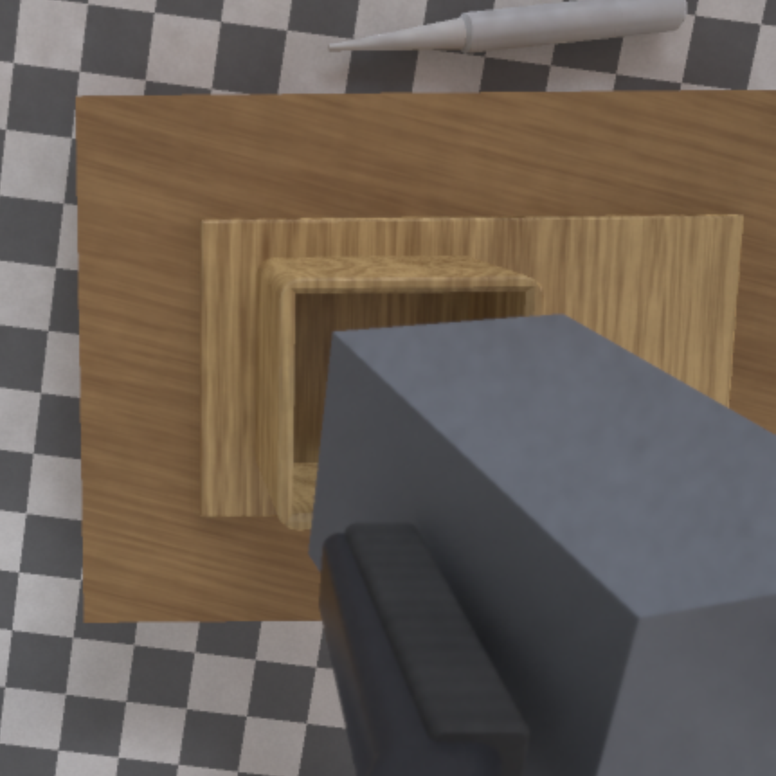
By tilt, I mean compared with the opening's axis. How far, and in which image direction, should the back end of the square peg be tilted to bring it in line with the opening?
13.0° to the left

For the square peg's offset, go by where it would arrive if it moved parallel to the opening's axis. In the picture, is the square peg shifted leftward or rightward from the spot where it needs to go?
It's shifted leftward.

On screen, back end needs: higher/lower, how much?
Higher, 12.1°

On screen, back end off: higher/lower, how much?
Lower, 12.1°

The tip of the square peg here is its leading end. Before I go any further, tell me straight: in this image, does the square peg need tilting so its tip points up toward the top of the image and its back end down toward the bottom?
No
